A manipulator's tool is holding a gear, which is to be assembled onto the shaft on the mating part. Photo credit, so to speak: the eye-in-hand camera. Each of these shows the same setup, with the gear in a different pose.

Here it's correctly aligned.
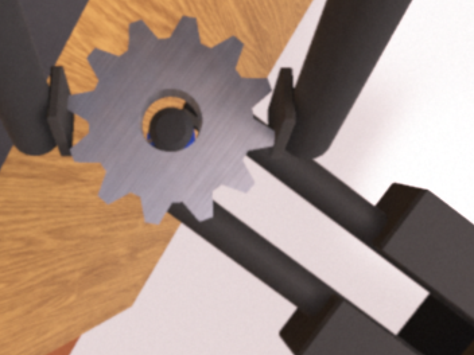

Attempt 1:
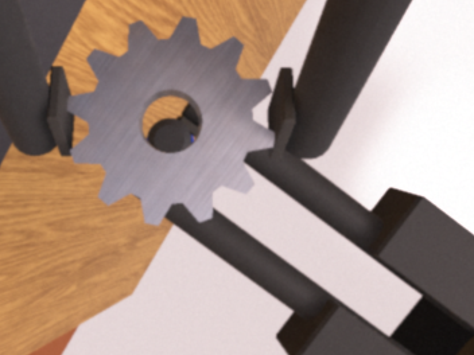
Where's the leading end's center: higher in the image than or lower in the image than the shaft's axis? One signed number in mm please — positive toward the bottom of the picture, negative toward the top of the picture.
-3.1

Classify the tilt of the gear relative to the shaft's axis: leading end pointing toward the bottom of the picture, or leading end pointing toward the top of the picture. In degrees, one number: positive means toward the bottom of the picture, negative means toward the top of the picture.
0

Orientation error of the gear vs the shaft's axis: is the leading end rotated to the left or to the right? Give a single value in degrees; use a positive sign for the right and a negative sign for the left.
0
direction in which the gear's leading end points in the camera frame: [0.03, -0.04, 1.00]
